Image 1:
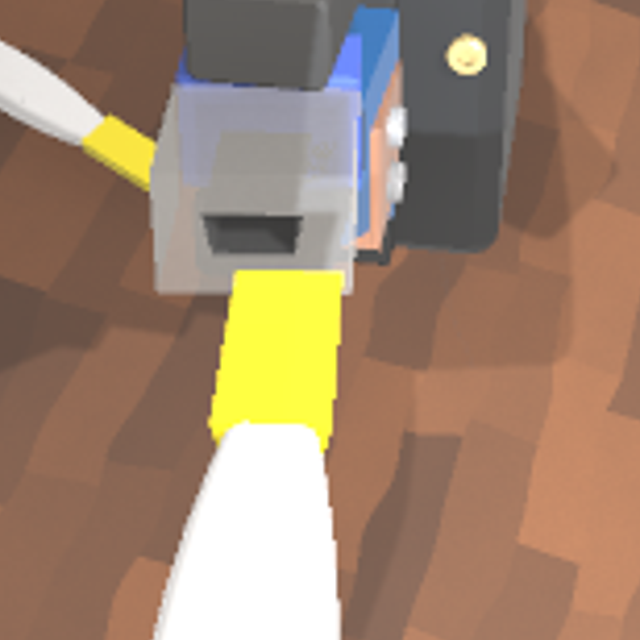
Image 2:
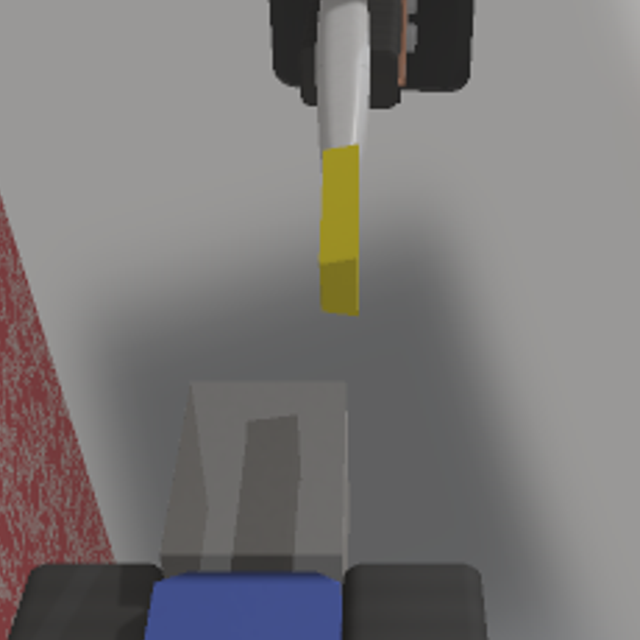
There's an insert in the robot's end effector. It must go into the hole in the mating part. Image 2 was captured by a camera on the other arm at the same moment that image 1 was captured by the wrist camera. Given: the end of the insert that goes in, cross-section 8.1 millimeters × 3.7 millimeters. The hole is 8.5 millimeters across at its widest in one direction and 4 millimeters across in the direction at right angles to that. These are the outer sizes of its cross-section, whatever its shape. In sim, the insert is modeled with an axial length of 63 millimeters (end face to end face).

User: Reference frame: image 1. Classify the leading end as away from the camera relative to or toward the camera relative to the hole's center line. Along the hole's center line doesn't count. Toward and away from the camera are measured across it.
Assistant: Toward

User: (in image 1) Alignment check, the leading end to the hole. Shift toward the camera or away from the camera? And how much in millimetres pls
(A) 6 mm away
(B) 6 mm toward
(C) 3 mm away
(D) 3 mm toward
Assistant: A

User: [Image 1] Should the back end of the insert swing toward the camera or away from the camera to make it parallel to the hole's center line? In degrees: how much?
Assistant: Toward, 1°

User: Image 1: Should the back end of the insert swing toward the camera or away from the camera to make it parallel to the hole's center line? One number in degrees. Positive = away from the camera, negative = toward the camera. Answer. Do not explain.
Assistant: -1
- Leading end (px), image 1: (290, 289)
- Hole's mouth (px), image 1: (252, 235)
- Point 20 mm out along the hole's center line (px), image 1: (225, 397)
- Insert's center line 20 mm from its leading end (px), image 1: (266, 488)
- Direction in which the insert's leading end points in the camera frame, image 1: [0.00, -0.45, 0.89]
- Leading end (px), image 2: (339, 288)
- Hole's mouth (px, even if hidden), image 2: (273, 448)
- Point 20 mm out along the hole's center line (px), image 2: (290, 272)
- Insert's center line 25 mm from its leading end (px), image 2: (342, 123)
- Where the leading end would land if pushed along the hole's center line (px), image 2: (334, 414)
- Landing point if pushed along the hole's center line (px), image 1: (302, 185)

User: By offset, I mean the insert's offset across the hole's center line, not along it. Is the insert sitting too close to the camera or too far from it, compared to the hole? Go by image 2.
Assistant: Too close

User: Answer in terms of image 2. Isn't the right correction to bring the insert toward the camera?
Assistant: No
